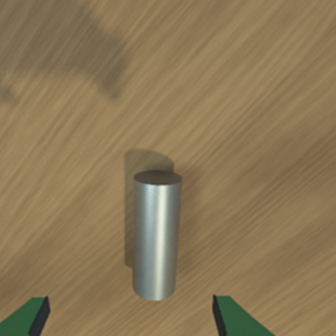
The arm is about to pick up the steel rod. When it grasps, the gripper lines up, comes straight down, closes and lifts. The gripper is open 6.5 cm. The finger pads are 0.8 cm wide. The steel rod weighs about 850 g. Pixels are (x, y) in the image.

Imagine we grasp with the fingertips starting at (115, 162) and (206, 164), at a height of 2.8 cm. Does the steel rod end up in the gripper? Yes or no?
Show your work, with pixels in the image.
Way in: clear.
Between the pads: nothing. They close 0.9 cm to the side of it.
Answer: No
